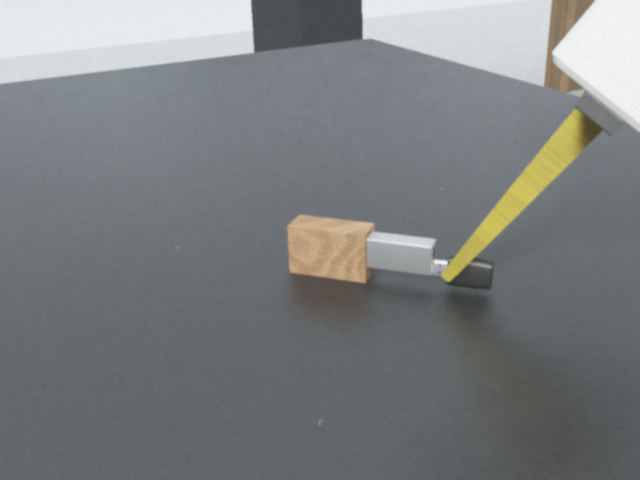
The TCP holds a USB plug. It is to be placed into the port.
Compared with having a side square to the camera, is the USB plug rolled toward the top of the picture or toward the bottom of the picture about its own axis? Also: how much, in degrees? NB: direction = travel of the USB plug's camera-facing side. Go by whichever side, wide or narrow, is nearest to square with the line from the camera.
Hard to tell from this view: somewhere between 7 deg down and 34 deg down. I'd look again from closer, or from another side.
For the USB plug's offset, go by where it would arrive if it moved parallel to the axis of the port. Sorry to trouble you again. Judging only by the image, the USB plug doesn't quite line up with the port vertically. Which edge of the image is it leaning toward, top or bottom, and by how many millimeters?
Bottom, 4.8 mm
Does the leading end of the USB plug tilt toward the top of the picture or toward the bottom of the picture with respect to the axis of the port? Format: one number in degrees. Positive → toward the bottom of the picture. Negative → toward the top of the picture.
0
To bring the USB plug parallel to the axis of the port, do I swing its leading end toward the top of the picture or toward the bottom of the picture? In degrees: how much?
0 deg
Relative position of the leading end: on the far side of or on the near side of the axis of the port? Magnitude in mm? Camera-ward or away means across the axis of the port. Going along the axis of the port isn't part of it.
Unclear from this view: somewhere between 0.0 mm and 11.0 mm to the far side. I'd look again from closer, or from another side.
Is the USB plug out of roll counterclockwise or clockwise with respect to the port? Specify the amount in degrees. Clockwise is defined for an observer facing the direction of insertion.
Unclear from this view: somewhere between 14 deg clockwise and 14 deg counterclockwise. A closer look or another angle would help.
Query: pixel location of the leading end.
(433, 267)
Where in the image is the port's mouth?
(433, 257)
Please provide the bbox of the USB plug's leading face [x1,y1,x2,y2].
[432, 259, 434, 275]
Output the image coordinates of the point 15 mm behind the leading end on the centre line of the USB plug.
(464, 271)
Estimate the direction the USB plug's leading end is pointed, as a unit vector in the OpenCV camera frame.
[-0.94, -0.12, 0.33]
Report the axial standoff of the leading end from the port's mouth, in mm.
0.1
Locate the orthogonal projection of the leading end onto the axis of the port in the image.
(433, 257)
